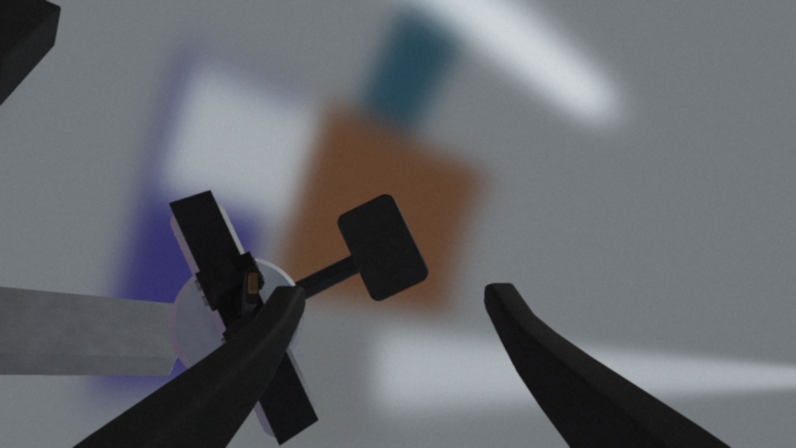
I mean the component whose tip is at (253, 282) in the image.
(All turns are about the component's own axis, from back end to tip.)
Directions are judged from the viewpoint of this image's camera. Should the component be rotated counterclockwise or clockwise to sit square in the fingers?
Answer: counterclockwise
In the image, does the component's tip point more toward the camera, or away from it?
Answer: toward
